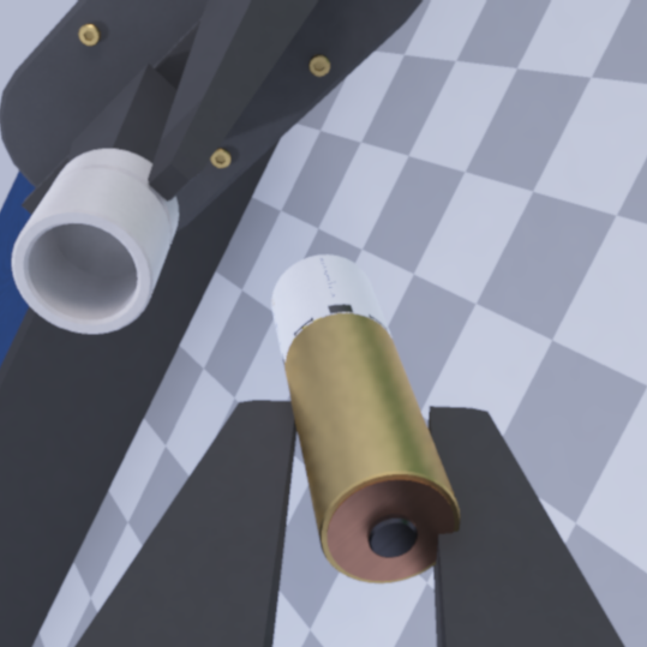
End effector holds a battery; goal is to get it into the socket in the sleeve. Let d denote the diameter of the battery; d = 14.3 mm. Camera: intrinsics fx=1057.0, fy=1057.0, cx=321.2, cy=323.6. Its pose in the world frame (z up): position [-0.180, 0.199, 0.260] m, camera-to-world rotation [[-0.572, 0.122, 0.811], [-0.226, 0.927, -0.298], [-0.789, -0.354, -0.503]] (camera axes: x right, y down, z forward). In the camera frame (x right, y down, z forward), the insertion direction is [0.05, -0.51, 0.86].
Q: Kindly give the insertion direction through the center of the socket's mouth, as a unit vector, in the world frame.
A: [0.60, -0.74, -0.29]

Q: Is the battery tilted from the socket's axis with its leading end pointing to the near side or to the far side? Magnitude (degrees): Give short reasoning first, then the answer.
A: Leading end at [322, 299]
50 mm back along its center line: [391, 531]
If it were straight, that would be at [298, 548]
The difference has a component of 34.9 px to the near side
At about 7.78 px/mm, that's 34.9 / 7.78 = 4.5 mm
Its rear end leans asin(4.5 / 50) = 5° that way, so its leading end points to the far side
=> Far side, 5°

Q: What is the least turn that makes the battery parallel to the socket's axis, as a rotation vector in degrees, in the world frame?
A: [4, 6, -8]

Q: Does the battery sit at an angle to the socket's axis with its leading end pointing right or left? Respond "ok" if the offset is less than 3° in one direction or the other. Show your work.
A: Leading end at [322, 299]
50 mm back along its center line: [391, 531]
If it were straight, that would be at [298, 548]
The difference has a component of 81.2 px right
At about 9.9 px/mm, that's 81.2 / 9.9 = 8.2 mm
Its rear end leans asin(8.2 / 50) = 9° that way, so its leading end points left
=> Left

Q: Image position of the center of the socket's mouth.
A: [82, 274]

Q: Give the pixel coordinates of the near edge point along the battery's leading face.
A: [337, 254]

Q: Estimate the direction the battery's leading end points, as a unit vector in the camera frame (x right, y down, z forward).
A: [-0.14, -0.48, 0.87]

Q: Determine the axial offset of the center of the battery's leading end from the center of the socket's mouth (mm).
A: 1.8 mm

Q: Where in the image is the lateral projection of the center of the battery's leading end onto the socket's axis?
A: [79, 280]

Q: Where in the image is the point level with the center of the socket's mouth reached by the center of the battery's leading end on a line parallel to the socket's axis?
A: [322, 293]
